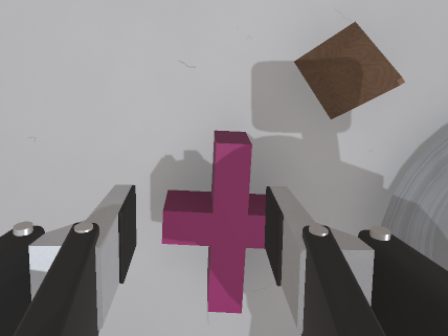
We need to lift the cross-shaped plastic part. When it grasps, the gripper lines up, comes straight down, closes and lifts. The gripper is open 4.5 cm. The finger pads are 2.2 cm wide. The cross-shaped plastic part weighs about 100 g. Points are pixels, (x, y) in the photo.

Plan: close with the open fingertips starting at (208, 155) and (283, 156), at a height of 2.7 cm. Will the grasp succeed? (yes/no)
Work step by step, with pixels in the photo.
Way in: clear.
The fingers overlap it by 0.6 cm from their tips.
Width at the pads: 2.3 cm
Once gripped, the pads press on it head-on.
Weight: about 100 g
Center of mass: (227, 218), 4.5 cm horizontally from the middle of where it's gripped
The pads can hold that.
Answer: yes
